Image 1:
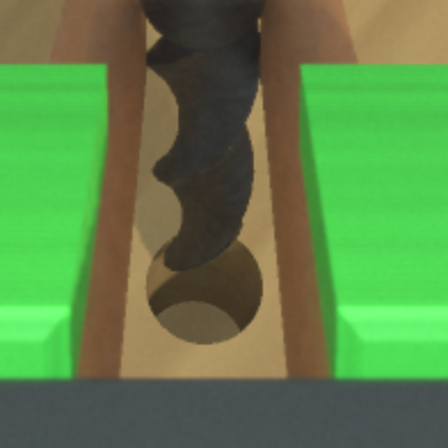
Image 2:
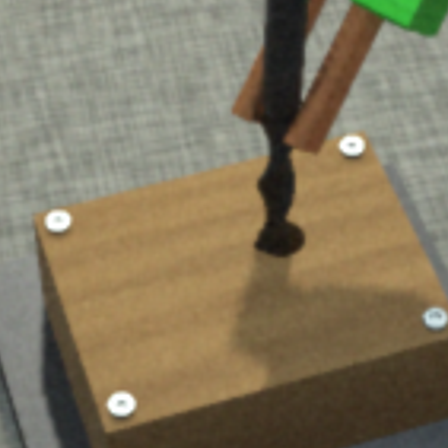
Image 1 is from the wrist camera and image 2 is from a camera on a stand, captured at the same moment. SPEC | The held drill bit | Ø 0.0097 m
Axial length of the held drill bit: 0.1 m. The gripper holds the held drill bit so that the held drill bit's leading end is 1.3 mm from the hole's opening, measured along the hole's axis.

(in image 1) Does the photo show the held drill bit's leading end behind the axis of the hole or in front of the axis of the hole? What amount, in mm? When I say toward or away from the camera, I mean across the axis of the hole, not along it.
Behind, 4 mm
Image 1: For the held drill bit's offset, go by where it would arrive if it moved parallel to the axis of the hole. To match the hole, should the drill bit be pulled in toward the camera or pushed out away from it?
Pulled in
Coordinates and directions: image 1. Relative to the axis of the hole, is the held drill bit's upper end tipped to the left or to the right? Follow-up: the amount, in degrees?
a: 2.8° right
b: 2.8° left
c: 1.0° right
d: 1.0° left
b
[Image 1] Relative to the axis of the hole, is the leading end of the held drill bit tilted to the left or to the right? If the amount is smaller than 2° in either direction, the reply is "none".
Right
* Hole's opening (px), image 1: (204, 285)
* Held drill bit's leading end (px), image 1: (203, 241)
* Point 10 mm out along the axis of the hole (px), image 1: (209, 253)
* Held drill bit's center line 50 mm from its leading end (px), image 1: (203, 26)
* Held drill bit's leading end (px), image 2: (272, 246)
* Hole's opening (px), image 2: (281, 238)
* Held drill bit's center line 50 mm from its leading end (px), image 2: (280, 117)
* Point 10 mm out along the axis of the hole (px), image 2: (281, 213)
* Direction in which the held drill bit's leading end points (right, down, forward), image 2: [-0.03, 0.70, 0.72]
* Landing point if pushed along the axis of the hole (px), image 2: (272, 249)
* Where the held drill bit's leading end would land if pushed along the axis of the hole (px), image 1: (202, 245)
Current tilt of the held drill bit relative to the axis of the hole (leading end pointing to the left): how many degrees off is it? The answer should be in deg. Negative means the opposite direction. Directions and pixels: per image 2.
2.3
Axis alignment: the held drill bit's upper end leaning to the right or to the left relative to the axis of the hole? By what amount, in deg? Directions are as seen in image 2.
Right, 2.3°
